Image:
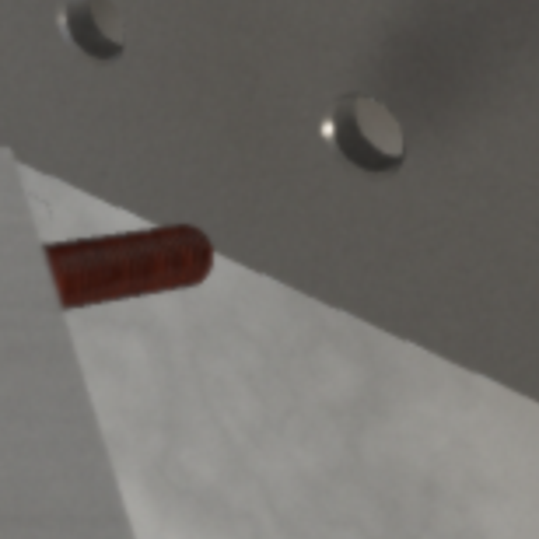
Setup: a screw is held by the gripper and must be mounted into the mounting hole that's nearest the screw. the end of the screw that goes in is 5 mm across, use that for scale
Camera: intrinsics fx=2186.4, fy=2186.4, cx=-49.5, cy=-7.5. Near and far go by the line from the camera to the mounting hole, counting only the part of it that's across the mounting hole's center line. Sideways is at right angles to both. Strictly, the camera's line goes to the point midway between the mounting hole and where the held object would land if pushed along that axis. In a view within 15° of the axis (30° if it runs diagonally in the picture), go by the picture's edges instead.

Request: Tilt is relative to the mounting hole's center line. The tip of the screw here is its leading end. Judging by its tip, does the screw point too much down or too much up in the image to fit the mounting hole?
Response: down
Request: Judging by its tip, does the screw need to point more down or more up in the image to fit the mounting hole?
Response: up
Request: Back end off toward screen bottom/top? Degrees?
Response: Toward screen top, 13.2°
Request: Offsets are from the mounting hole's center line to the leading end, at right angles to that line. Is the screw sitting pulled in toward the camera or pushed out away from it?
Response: Pushed out away from the camera, 8.2 mm.
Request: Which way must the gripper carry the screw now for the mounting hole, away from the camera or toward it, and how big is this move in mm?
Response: Toward the camera, 8.2 mm.
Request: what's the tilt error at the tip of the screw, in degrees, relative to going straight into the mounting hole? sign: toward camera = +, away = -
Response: -16.7°
